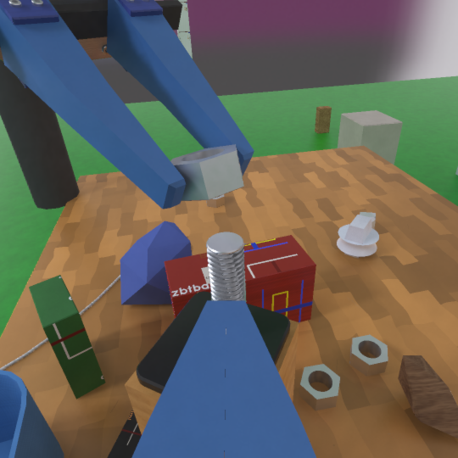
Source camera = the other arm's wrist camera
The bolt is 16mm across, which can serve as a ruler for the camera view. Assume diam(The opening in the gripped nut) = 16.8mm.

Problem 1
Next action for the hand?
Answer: Tilt the gripped nut's rear end 9.3° right and 10.8° towards the camera, pivoting on its leading end. Move the gripped nut 0.004 m right and 0.005 m towards the camera. Then push it straight on.
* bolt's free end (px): (224, 241)
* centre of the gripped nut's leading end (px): (211, 189)
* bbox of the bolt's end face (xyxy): [207, 232, 242, 251]
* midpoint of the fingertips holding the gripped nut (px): (213, 181)
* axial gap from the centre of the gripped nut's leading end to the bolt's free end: 0.022 m
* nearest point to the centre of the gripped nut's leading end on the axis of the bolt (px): (221, 193)
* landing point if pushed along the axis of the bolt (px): (215, 235)
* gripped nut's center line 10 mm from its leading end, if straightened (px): (209, 164)
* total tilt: 14.2°
